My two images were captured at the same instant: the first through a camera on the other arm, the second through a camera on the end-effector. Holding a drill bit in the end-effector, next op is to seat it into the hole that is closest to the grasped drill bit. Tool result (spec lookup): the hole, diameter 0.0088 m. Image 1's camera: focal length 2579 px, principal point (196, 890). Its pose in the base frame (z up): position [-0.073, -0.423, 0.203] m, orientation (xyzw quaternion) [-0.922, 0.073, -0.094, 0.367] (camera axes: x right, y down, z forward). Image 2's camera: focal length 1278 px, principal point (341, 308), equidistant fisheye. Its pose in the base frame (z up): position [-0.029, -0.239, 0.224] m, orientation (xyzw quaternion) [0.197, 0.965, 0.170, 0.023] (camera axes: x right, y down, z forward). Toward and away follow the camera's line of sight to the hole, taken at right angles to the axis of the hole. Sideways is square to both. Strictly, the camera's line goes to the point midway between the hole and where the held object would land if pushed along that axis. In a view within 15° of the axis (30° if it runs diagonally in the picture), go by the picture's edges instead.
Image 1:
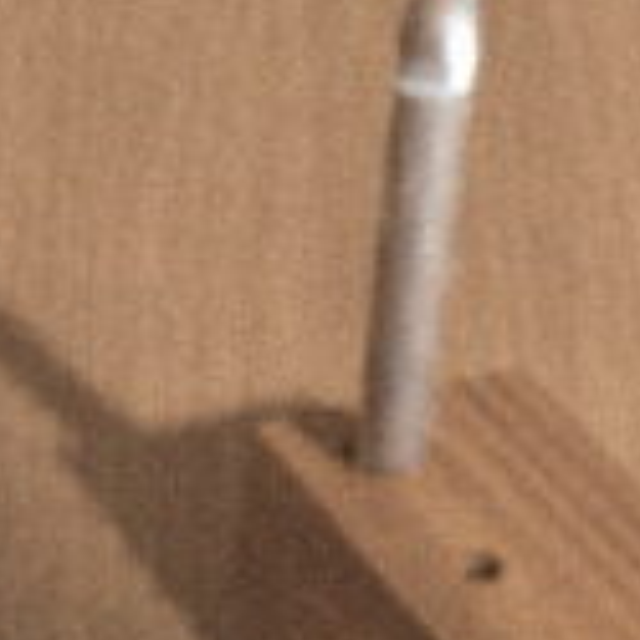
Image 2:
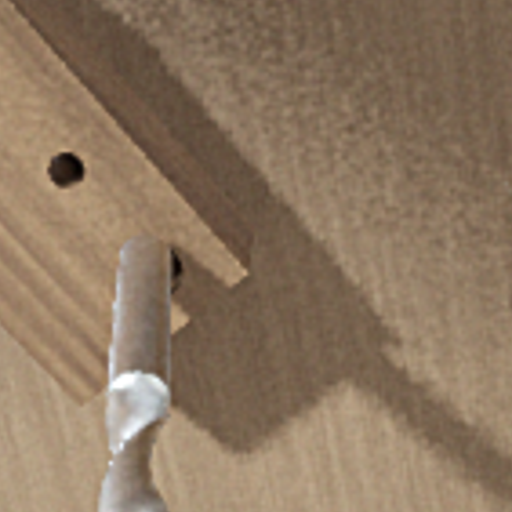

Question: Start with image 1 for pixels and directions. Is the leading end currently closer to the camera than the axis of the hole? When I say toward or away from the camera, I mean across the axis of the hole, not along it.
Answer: Yes
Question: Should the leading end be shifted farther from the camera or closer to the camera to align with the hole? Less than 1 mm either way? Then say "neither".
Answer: Farther
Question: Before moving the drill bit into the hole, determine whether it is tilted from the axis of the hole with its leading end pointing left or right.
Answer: Right
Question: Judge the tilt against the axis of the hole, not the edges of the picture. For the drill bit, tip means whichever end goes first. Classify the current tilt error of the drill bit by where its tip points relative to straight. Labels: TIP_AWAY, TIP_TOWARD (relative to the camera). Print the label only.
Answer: TIP_TOWARD
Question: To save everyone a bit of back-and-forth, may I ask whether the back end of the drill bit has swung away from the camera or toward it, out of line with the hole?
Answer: Away
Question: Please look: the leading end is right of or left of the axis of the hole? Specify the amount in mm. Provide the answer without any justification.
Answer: Right, 1.4 mm
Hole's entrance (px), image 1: (379, 452)
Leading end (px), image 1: (389, 459)
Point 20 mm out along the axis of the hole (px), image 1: (409, 308)
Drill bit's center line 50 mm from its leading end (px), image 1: (438, 31)
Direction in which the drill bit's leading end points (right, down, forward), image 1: [-0.06, 0.80, 0.60]
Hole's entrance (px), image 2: (156, 271)
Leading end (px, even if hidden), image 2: (145, 255)
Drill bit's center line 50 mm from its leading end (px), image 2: (137, 424)
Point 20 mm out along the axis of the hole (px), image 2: (141, 313)
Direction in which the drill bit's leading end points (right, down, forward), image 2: [-0.11, -0.47, 0.88]
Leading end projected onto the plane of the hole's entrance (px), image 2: (147, 252)
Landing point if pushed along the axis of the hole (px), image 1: (386, 471)
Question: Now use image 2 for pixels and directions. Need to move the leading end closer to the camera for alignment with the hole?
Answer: No
